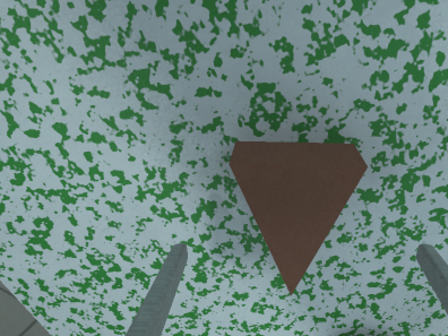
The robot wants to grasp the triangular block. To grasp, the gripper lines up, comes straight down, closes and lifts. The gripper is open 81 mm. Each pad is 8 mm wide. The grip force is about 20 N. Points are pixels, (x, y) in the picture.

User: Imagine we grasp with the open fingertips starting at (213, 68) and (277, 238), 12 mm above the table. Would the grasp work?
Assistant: No
